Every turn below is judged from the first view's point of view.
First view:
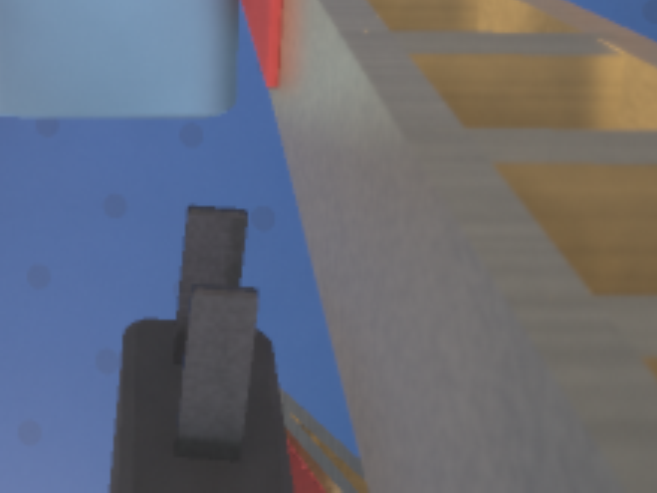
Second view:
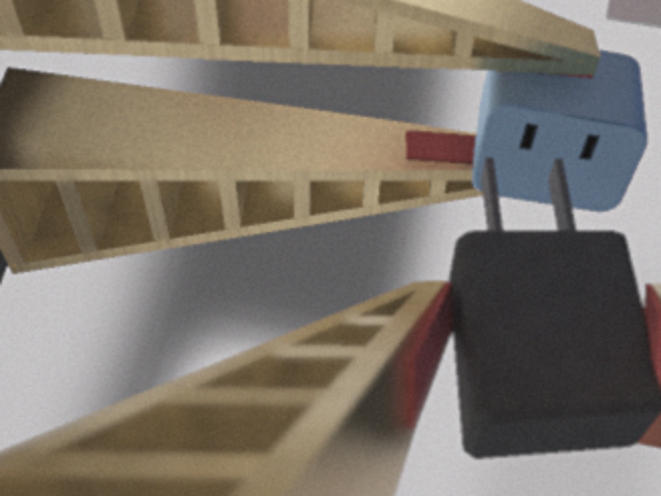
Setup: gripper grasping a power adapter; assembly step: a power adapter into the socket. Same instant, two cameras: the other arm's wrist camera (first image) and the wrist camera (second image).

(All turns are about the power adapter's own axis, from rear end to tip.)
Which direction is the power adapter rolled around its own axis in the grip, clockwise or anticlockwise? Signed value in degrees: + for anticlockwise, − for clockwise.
+11
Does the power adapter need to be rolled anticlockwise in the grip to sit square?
No
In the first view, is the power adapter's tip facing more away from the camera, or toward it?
Toward
